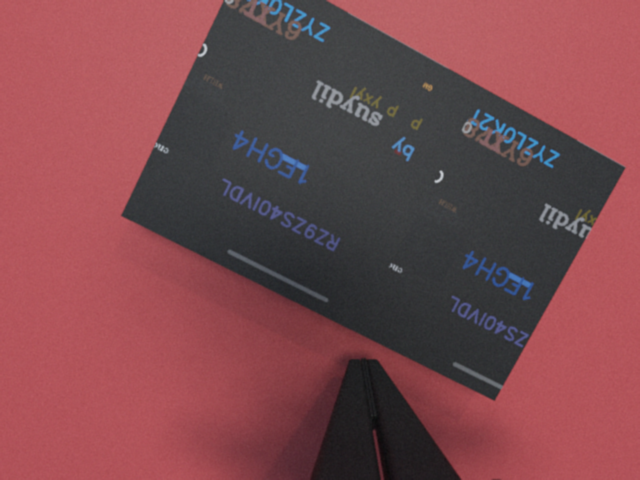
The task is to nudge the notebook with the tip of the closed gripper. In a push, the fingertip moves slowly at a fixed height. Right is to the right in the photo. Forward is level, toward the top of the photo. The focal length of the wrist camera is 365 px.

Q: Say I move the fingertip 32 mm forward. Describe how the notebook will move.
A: It slides along with almost no turn.

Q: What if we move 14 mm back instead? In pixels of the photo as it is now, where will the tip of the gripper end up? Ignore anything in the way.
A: (362, 404)

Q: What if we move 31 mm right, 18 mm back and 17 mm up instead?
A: (475, 447)

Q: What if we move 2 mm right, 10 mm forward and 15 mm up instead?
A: (379, 351)
